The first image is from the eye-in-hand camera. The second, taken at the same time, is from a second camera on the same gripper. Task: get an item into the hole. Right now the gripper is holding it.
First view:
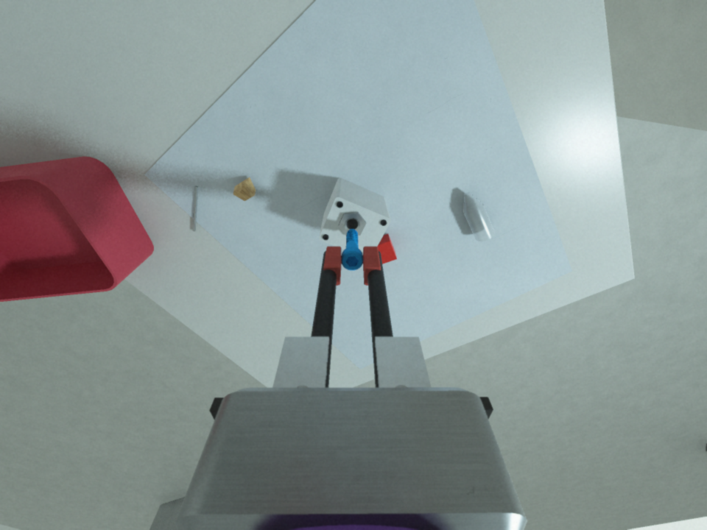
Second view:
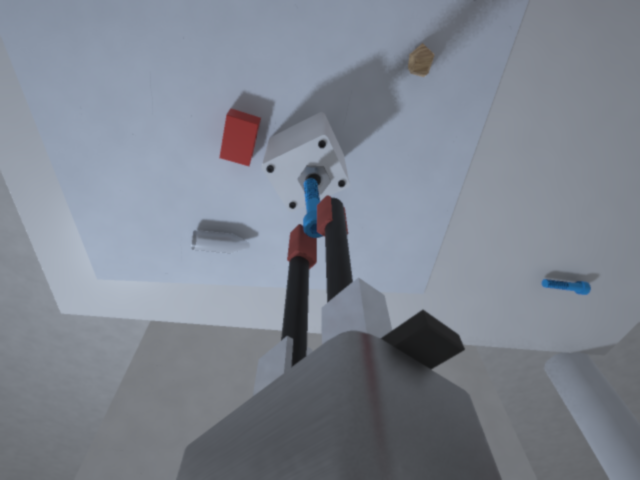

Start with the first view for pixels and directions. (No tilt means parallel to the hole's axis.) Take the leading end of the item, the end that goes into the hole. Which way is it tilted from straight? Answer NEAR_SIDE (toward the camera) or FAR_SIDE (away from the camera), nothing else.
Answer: FAR_SIDE
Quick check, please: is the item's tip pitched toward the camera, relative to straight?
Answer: No
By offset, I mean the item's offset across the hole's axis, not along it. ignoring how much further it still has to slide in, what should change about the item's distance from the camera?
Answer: make it closer
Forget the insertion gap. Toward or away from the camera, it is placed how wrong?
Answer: Too far away from the camera
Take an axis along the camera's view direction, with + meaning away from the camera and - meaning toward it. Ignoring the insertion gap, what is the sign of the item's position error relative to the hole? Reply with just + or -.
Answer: +
